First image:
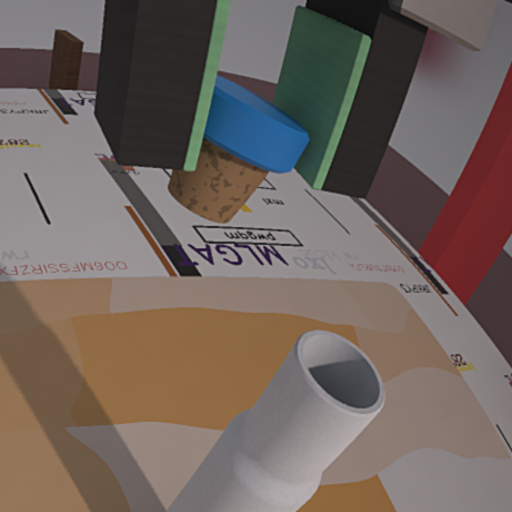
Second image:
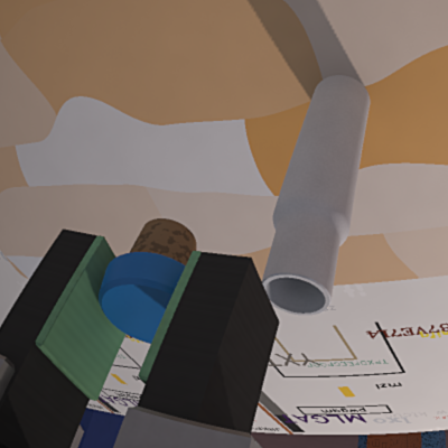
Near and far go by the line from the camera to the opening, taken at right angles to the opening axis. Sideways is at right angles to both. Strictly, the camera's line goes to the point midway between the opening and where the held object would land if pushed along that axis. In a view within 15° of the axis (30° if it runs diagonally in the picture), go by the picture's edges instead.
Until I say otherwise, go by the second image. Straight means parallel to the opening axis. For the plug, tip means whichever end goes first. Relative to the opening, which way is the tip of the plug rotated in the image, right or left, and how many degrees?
Left, 9 degrees
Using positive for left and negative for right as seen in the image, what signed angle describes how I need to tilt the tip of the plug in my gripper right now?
-9°
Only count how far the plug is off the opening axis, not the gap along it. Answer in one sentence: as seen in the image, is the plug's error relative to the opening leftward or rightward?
Its error is leftward.
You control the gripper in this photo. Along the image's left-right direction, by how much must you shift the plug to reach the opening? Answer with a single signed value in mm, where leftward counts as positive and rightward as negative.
-36 mm
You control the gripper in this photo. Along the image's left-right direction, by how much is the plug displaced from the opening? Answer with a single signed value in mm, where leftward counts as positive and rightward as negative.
+36 mm
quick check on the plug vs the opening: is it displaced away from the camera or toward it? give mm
toward the camera, 19 mm
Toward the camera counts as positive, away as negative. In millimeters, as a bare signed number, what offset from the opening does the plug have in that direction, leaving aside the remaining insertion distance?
19
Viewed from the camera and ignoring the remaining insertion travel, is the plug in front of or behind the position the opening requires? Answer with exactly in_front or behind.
in_front
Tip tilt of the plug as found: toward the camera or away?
As found, the tip is tilted 5° away from the camera.
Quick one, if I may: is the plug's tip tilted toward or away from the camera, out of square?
Away
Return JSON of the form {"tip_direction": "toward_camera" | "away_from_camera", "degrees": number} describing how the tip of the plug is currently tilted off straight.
{"tip_direction": "away_from_camera", "degrees": 5}
